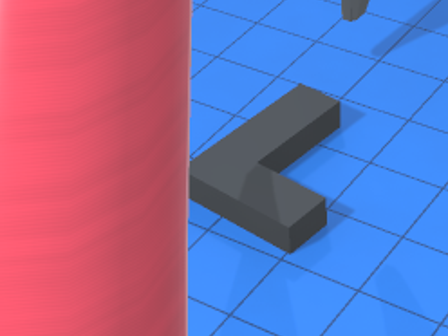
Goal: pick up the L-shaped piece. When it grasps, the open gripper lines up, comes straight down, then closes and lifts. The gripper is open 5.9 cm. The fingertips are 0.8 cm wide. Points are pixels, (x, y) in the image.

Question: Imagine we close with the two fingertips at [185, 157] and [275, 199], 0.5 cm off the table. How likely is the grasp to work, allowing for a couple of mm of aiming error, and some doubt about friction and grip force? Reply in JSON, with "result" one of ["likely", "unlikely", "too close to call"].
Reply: {"result": "unlikely"}
